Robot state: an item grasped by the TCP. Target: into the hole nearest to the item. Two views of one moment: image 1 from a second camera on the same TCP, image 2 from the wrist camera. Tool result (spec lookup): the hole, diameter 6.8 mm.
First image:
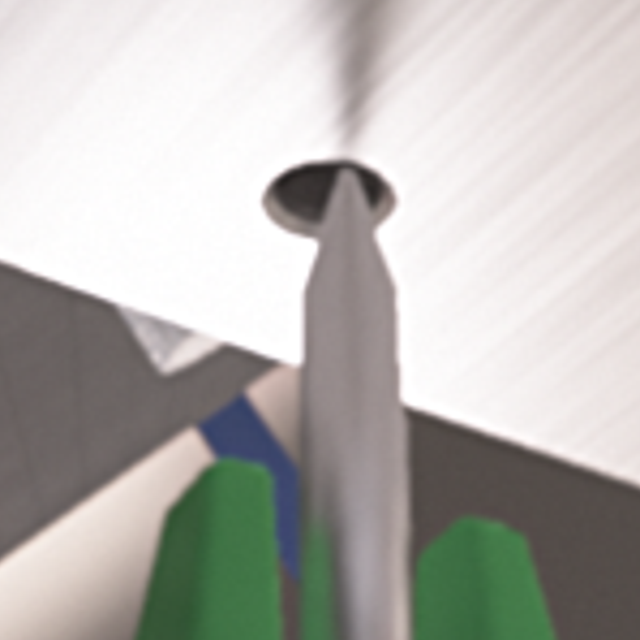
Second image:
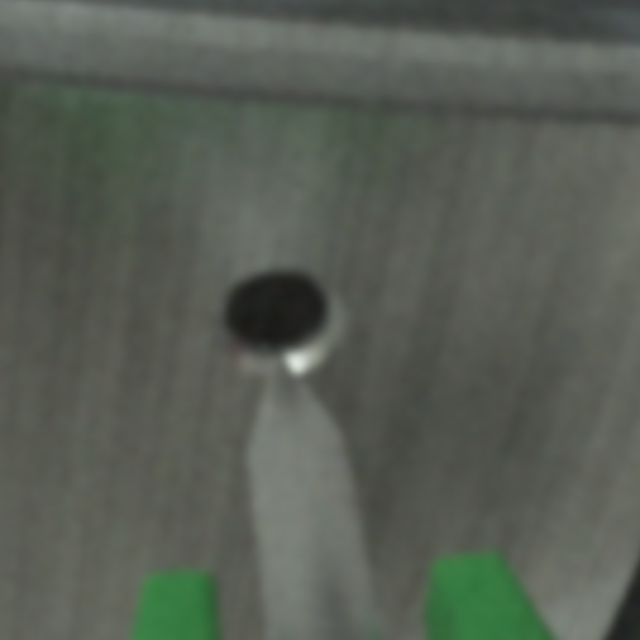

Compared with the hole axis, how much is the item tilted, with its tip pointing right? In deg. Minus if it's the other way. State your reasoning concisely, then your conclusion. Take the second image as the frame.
Tip at (282, 363)
20 mm back along its center line: (318, 590)
If it were straight, that would be at (318, 590)
The difference has a component of 0.0 px left
At about 19.51 px/mm, that's 0.0 / 19.51 = 0.0 mm
Its tail end leans asin(0.0 / 20) = 0° that way
Answer: 0
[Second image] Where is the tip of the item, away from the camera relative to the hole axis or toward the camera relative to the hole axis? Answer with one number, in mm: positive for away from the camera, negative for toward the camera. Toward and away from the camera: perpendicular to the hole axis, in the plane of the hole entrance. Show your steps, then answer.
The second image: tip at (282, 363), hole at (278, 323)
The first image: tip at (347, 172), hole at (328, 201)
Let g be the gap along the axis, d the offset away from the second image's camera, and s the offset to the right in the second image
s ≈ -0.2 mm
In the second image it looks 2.6 mm out along the axis: 0.6 g + 0.8 d = 2.6
In the first image it looks -1.6 mm out along the axis: 0.8 g - 0.58 d - 0.18 s = -1.6
Solving: g = 0.2 mm, d = 3.1 mm
Answer: 3.1
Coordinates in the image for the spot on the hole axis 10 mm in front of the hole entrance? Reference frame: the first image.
(330, 345)
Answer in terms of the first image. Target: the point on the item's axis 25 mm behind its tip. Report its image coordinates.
(354, 575)
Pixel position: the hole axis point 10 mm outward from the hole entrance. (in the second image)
(295, 425)
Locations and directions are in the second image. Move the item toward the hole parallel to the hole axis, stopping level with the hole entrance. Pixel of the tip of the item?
(282, 362)
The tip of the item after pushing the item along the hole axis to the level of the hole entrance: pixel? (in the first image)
(347, 170)
